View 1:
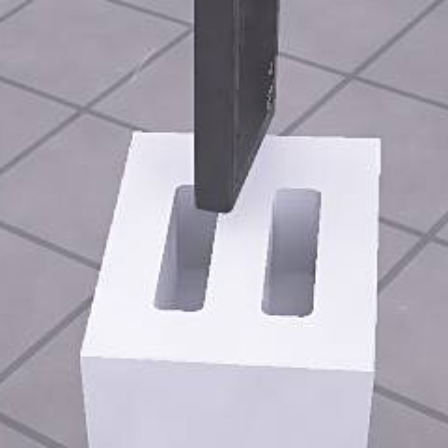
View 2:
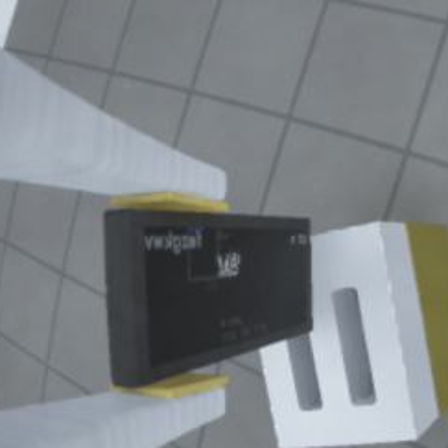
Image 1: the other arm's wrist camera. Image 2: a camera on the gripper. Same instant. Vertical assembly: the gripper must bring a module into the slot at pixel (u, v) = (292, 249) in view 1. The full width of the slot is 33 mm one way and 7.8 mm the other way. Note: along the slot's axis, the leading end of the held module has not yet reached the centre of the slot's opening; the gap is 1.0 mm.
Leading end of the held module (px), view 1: (236, 162)
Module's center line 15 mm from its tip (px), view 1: (237, 84)
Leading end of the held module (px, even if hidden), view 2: (303, 275)
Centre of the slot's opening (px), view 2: (353, 347)
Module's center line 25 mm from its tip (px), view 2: (258, 280)
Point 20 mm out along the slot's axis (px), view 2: (323, 360)
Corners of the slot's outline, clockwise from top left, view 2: (330, 290), (356, 285), (377, 404), (351, 407)
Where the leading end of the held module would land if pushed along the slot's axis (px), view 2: (304, 274)
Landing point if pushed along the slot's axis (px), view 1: (236, 167)
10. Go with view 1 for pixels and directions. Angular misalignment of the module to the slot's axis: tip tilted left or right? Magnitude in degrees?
1 degree left
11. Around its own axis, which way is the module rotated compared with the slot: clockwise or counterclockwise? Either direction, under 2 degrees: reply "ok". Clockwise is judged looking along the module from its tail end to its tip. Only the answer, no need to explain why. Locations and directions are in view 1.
Clockwise
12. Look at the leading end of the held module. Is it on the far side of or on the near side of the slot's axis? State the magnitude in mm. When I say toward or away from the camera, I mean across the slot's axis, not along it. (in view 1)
22.6 mm to the far side
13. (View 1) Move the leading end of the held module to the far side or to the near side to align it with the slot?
Near side
